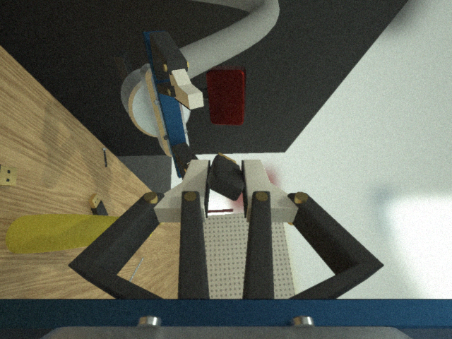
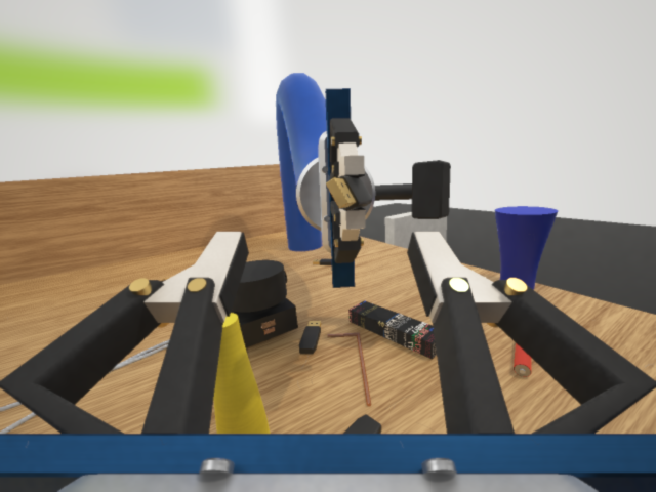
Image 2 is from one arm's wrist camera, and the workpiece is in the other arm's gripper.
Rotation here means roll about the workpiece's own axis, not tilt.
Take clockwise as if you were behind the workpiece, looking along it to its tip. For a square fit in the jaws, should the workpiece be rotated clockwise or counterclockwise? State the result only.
Counterclockwise
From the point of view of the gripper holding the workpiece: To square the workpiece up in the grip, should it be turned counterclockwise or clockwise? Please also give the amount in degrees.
29° counterclockwise
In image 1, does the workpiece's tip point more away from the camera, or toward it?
Away
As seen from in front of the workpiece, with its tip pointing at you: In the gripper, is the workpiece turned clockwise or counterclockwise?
Counterclockwise
